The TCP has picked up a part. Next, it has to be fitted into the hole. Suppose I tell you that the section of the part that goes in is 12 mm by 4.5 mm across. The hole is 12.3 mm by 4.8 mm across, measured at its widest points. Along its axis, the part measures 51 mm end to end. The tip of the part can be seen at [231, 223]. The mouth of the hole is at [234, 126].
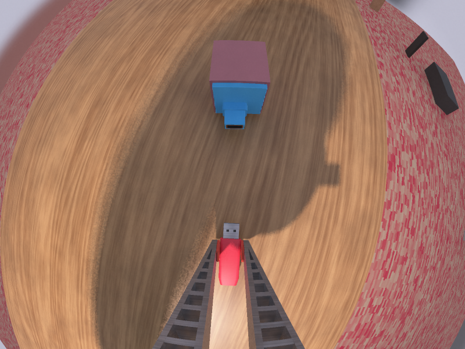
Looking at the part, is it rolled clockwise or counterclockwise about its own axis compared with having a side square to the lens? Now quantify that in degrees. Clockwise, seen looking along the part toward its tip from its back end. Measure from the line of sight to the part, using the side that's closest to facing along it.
Unclear from this view: probably between 17.0° clockwise and 14.0° counterclockwise. I'd look again from closer, or from another side.
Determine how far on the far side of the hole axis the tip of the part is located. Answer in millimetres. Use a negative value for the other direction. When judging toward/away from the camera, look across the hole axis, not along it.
4.0
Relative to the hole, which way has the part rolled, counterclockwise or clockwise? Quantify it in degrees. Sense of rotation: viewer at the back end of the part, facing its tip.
Can't tell exactly from this view: probably between 25.0° clockwise and 5.0° counterclockwise. A closer look or another angle would help.
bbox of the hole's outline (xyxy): [227, 125, 242, 128]
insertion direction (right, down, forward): [0.01, -0.98, 0.19]
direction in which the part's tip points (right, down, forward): [0.05, -0.99, 0.16]
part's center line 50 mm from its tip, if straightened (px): [230, 283]
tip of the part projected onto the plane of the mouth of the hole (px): [232, 128]
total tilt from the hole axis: 2.6°
